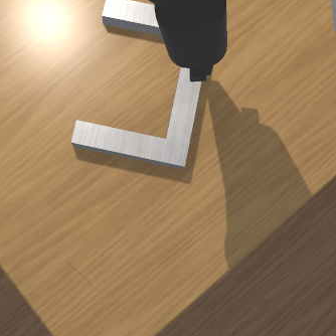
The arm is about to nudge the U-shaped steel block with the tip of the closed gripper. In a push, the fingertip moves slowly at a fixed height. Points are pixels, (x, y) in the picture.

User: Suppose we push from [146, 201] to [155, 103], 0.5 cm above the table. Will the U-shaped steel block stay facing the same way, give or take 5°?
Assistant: Yes.
